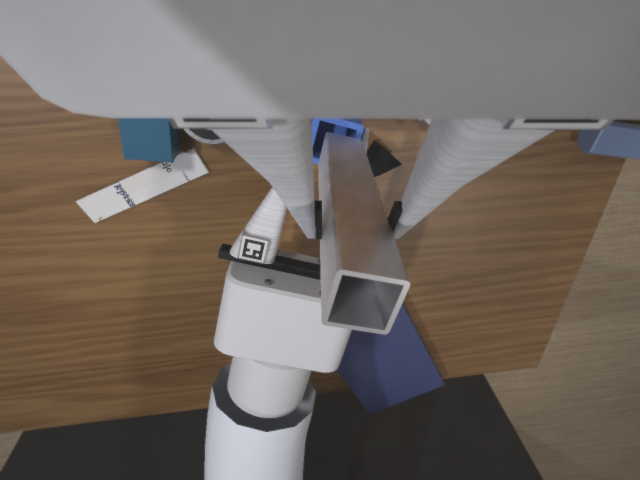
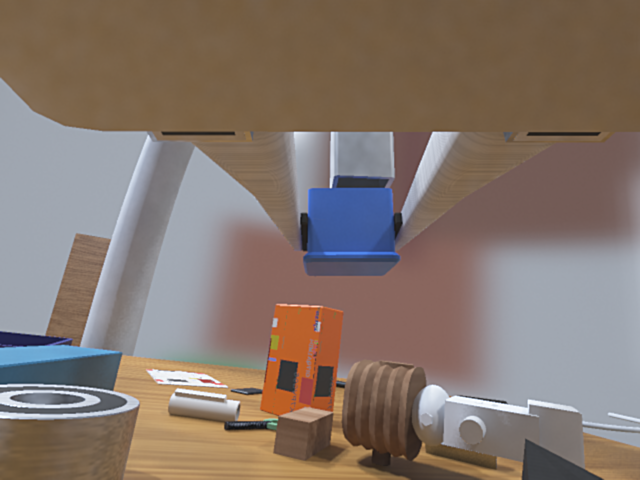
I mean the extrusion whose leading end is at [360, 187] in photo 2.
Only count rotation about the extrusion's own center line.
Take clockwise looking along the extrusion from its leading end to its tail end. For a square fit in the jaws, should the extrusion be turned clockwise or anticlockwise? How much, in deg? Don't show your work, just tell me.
Clockwise, 12.7 deg
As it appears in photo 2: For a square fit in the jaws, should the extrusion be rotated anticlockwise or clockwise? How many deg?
Clockwise, 12.7 deg
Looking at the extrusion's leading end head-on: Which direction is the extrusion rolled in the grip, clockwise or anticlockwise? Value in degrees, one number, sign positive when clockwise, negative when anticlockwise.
-12.7
